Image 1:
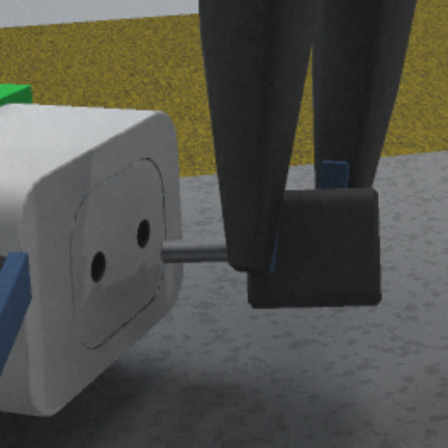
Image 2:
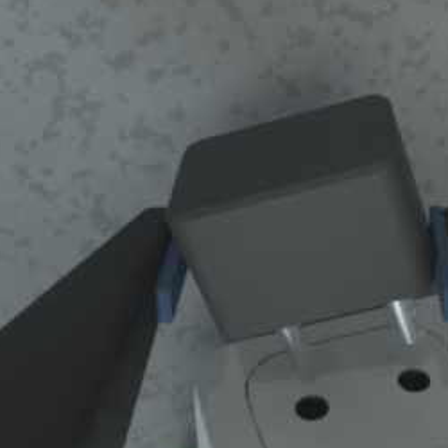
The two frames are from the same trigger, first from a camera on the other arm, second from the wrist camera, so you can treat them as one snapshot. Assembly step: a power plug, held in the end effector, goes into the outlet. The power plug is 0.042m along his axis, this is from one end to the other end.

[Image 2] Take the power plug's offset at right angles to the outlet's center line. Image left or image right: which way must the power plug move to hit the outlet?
Image right

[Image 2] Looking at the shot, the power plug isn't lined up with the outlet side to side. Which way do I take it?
Right

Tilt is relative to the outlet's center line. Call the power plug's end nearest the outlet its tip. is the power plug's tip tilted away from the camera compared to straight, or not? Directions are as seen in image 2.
yes

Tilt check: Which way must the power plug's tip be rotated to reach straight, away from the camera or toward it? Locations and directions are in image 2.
The tip must be rotated 6.4° toward the camera.

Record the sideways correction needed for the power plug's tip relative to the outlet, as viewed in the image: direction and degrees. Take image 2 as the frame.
Left, 16.2°

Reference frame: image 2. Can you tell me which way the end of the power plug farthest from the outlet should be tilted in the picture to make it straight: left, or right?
Right

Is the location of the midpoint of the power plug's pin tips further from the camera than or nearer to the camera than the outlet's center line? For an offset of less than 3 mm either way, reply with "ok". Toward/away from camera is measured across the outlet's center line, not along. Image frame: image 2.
ok

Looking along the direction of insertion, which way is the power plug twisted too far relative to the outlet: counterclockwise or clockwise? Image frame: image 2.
clockwise

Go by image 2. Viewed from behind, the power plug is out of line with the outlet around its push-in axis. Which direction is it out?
Clockwise
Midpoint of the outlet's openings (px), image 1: [121, 249]
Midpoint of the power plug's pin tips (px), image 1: [169, 251]
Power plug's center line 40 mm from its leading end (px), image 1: [372, 245]
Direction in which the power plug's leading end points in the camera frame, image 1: [-1.00, 0.03, 0.02]
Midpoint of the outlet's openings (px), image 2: [364, 393]
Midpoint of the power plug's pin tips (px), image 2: [356, 349]
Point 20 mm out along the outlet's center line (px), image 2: [364, 296]
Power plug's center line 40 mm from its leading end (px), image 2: [283, 158]
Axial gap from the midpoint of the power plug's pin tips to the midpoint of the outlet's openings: 9.7 mm
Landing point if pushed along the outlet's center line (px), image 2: [356, 395]
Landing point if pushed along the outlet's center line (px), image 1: [125, 247]
